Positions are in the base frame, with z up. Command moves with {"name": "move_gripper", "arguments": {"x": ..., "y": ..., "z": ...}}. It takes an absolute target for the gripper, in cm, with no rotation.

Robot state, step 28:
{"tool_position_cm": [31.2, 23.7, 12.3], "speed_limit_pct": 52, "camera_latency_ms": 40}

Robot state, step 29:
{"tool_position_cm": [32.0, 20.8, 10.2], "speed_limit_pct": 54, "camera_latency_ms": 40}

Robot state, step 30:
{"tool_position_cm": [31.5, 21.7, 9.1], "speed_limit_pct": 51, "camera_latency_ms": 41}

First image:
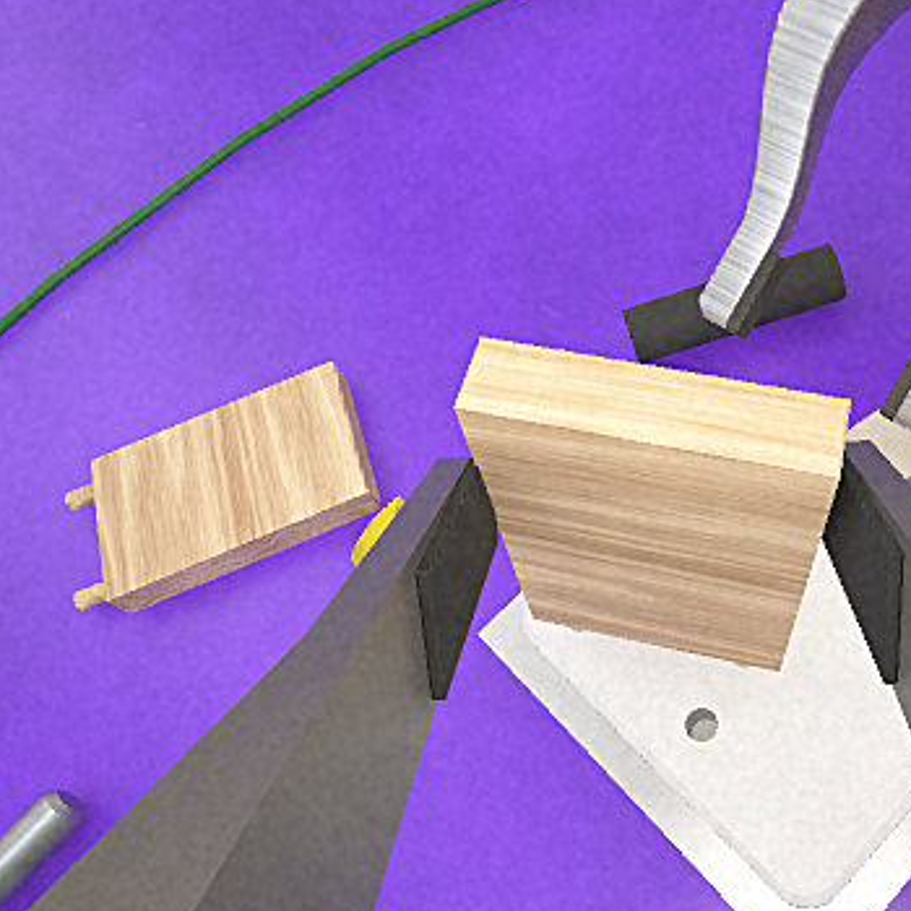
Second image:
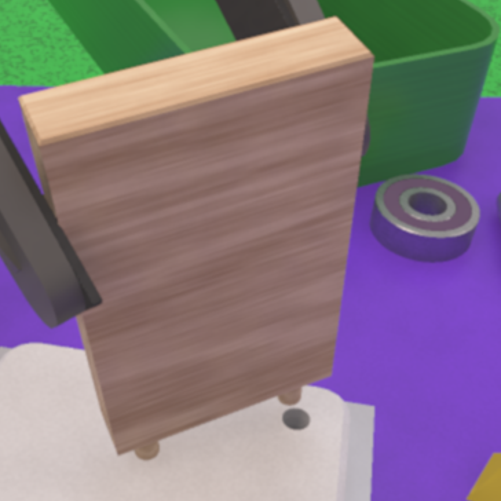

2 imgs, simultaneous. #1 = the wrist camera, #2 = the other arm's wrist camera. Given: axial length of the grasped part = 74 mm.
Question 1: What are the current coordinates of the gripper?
[31.5, 21.7, 9.1]
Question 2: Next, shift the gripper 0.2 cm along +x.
{"name": "move_gripper", "arguments": {"x": 31.7, "y": 21.7, "z": 9.1}}
